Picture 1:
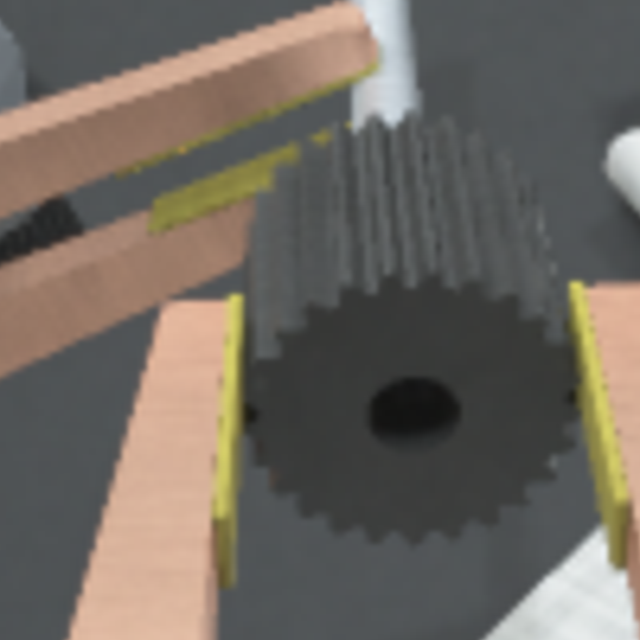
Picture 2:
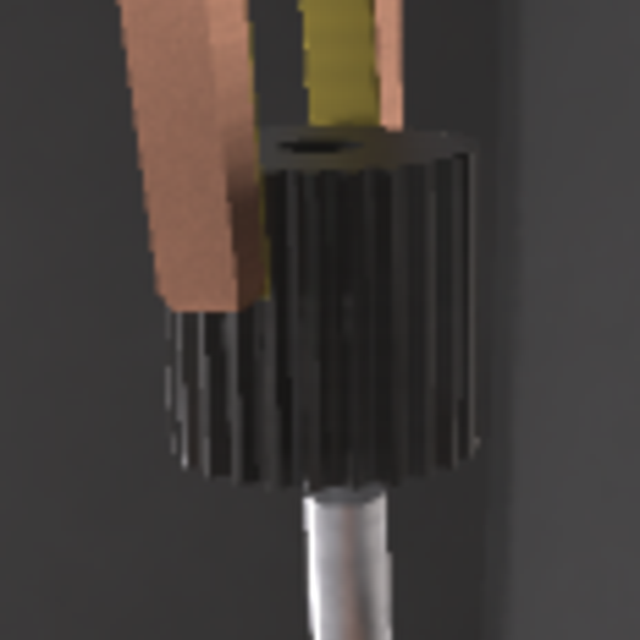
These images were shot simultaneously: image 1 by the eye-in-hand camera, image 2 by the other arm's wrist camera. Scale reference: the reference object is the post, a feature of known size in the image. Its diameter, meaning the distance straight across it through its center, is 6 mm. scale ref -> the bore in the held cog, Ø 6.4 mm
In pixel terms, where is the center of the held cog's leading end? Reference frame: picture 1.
(395, 243)
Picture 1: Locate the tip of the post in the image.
(393, 234)
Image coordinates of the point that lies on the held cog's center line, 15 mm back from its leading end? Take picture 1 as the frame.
(407, 353)
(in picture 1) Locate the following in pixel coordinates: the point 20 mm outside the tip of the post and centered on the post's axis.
(402, 373)
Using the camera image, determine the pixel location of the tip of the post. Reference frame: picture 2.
(345, 492)
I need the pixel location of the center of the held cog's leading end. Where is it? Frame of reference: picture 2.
(324, 440)
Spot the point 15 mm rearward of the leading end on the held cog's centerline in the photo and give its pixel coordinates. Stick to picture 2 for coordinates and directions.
(321, 245)
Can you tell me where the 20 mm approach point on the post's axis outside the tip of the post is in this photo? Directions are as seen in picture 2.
(332, 234)
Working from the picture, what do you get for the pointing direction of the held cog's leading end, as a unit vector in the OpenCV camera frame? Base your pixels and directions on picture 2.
[0.03, 0.95, 0.30]
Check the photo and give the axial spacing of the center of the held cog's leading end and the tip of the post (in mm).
4
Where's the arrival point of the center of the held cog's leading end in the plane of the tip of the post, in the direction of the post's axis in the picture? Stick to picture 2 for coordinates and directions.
(326, 490)
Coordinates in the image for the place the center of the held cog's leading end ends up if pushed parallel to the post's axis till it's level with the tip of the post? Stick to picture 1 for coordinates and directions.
(393, 217)
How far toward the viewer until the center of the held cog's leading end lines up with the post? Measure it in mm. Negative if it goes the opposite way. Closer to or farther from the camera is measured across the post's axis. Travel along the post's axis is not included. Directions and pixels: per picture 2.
1
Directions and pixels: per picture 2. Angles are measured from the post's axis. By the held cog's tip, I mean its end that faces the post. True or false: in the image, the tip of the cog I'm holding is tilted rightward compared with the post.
False
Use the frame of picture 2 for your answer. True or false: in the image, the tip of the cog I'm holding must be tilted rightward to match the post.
True
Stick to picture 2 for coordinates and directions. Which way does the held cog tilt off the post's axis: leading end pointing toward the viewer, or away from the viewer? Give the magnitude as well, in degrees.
1° toward
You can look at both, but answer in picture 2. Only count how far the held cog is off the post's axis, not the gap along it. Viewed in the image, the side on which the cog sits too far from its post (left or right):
Left
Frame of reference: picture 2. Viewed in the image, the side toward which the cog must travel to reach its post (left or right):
Right
